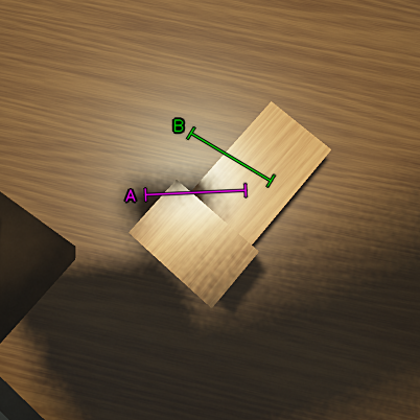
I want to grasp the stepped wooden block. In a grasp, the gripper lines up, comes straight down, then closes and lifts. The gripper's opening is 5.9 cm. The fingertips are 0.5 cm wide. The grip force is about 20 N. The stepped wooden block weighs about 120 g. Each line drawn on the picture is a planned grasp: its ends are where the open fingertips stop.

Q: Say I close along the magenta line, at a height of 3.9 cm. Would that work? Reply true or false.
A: false
